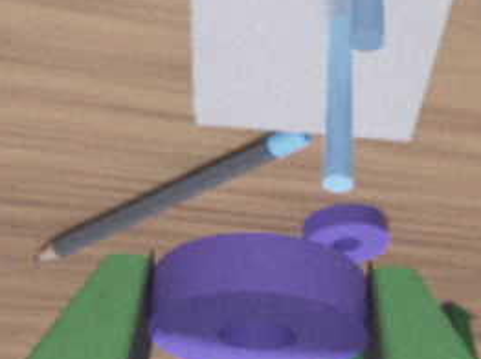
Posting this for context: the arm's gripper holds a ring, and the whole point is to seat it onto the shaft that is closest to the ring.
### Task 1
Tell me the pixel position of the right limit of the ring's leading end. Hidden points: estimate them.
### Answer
(366, 283)
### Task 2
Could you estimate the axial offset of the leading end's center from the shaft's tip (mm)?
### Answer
50
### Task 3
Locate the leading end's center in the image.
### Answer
(259, 280)
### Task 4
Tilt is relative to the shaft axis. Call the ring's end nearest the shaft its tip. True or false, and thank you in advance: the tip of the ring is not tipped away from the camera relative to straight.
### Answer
True
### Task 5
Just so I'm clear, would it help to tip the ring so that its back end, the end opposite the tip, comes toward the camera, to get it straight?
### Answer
Yes
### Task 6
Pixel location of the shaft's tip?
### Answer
(366, 40)
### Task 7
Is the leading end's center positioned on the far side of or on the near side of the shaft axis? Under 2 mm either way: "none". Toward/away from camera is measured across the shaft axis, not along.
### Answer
none
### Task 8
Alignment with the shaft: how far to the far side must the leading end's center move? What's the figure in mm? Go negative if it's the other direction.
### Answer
-1
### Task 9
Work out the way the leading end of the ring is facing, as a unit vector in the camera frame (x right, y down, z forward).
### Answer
[0.05, -0.80, 0.60]
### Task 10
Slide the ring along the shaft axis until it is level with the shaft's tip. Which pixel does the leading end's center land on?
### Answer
(277, 39)
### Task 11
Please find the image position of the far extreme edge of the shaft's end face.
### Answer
(365, 52)
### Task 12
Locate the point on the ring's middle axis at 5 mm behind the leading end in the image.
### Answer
(258, 310)
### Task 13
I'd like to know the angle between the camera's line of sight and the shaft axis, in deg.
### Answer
50
